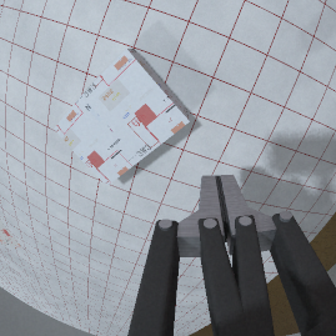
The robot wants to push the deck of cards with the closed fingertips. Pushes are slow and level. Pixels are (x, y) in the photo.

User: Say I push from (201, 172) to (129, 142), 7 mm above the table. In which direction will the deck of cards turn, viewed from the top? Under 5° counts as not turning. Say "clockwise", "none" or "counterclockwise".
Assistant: clockwise
